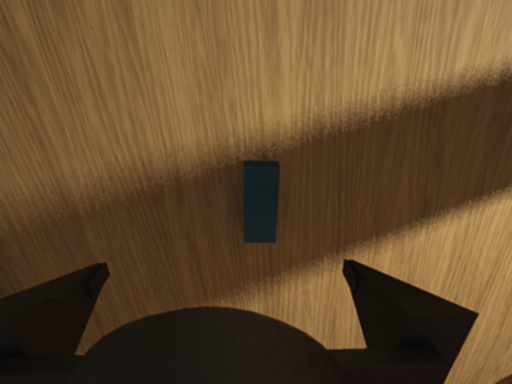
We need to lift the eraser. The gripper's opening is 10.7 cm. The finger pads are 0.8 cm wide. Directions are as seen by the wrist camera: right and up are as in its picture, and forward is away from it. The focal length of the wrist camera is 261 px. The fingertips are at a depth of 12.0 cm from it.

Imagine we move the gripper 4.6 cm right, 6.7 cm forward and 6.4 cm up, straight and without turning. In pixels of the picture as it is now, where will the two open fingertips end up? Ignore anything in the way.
[226, 150] and [375, 150]

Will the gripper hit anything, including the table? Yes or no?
Yes

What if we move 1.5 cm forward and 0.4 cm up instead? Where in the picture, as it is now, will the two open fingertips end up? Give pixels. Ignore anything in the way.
[125, 252] and [333, 249]

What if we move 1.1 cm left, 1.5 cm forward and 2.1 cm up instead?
[104, 219] and [312, 217]

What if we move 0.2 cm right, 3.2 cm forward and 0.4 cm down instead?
[144, 259] and [328, 257]

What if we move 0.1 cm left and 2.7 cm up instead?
[107, 208] and [341, 206]

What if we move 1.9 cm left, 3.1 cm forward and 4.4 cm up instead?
[106, 175] and [292, 174]

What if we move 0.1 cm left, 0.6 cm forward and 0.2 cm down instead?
[113, 269] and [336, 266]
